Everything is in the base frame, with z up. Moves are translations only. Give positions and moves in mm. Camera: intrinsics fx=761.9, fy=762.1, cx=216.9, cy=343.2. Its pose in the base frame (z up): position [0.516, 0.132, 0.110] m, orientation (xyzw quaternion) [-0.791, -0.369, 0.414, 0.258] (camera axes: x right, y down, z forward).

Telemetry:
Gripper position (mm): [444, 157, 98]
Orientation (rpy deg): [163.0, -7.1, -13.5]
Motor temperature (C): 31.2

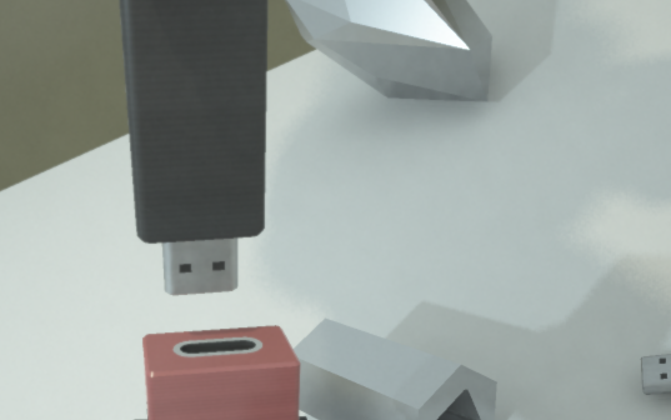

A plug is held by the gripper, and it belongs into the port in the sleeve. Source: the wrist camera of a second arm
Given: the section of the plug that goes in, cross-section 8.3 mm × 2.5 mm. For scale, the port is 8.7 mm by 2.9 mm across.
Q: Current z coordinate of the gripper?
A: 98
